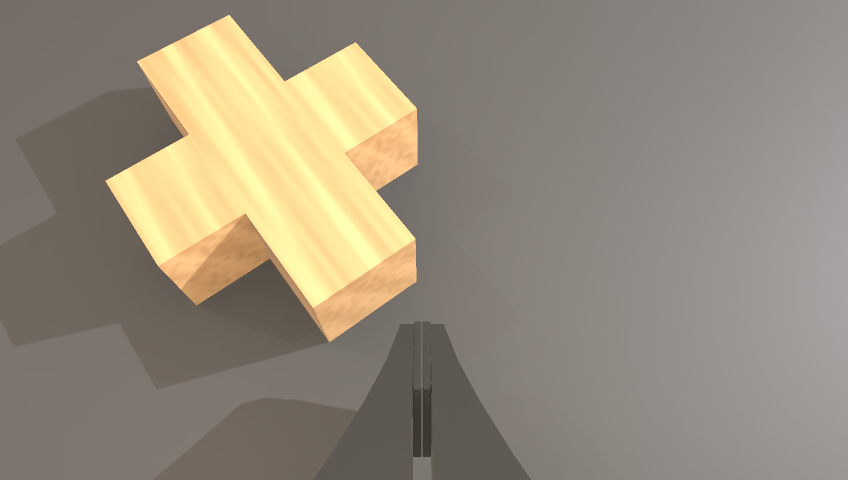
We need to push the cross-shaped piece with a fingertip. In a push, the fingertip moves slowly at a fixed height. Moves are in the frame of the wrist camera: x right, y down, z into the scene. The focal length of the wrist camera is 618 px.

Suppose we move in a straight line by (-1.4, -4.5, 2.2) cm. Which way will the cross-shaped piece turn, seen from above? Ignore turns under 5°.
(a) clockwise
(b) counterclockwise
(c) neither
b

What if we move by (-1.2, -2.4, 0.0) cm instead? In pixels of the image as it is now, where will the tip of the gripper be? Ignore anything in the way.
(364, 235)
